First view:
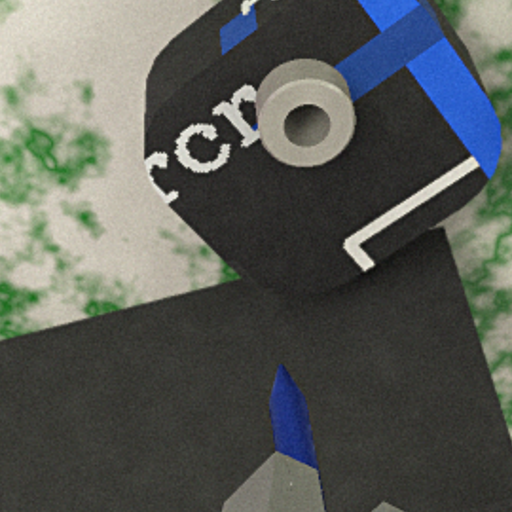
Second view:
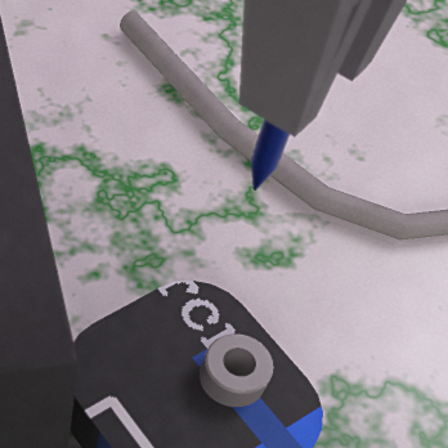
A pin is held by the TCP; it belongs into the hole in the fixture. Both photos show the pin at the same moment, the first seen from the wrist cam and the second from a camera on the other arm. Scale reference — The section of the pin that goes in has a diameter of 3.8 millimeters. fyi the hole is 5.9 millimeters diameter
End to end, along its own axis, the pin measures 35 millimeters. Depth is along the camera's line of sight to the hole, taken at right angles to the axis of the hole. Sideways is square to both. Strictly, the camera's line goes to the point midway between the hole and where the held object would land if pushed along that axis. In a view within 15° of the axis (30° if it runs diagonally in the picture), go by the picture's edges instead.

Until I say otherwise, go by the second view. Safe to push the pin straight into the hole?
No. Tilt the pin's tail end 2 degrees away from the camera, pivoting on its leading end. Shift the pin 8.0 mm right and 3.7 mm toward the camera. Then guide it straight in.
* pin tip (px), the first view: (280, 365)
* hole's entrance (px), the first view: (307, 125)
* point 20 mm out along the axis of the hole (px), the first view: (323, 216)
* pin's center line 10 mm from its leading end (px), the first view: (292, 433)
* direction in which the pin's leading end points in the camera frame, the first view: [-0.12, -0.70, 0.70]
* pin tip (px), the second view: (254, 188)
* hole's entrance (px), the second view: (239, 362)
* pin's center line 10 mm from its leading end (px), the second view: (272, 139)
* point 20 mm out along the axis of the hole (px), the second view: (268, 299)
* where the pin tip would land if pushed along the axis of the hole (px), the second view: (203, 329)
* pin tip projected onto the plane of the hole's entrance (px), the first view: (258, 172)
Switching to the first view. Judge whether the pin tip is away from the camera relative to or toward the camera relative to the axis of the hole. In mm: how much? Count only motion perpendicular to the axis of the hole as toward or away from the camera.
5.4 mm away
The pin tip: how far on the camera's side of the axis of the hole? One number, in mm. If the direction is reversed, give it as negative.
-5.4
